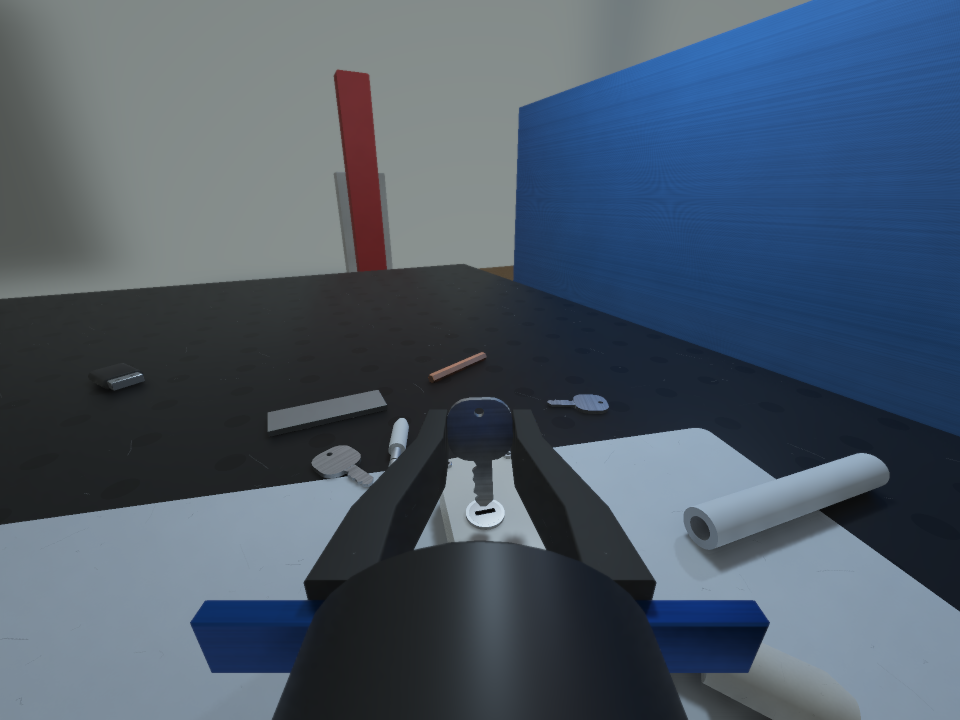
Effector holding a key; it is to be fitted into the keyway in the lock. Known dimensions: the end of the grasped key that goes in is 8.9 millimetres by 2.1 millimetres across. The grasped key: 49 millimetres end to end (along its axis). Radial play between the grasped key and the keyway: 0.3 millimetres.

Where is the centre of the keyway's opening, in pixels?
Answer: (485, 511)

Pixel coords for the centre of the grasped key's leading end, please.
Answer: (483, 504)

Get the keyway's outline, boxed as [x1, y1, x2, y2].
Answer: [474, 507, 495, 515]

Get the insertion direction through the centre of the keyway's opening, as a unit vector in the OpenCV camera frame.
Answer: [0.00, 0.92, 0.39]

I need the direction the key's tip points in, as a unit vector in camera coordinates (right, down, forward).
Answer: [0.04, 0.97, 0.22]

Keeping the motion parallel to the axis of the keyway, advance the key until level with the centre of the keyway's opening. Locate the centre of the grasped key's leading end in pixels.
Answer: (483, 521)

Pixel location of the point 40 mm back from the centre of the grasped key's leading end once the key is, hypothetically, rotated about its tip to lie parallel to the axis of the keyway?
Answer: (483, 426)

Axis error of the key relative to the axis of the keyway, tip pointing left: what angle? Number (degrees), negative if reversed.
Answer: -3

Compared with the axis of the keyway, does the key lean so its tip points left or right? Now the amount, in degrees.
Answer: Right, 3°

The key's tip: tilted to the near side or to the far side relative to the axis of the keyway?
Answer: Near side

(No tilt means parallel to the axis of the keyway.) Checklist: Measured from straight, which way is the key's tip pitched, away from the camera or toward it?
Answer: The tip is pitched 10° toward the camera.

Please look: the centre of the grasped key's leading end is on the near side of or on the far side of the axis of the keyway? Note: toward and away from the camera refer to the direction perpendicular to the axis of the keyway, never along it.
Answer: Near side

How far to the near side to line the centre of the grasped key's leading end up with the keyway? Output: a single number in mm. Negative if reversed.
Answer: -6

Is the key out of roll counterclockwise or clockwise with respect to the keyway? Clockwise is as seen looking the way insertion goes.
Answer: Clockwise

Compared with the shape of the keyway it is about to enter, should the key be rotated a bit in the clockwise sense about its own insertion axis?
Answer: No

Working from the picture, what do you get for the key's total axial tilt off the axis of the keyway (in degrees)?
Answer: 10°
